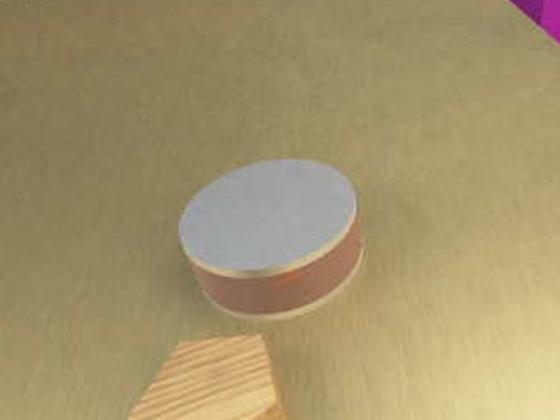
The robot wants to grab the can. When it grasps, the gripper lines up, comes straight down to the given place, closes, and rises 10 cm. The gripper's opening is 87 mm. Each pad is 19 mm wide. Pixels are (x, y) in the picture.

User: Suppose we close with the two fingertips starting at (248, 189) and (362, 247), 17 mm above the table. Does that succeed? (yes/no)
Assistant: yes
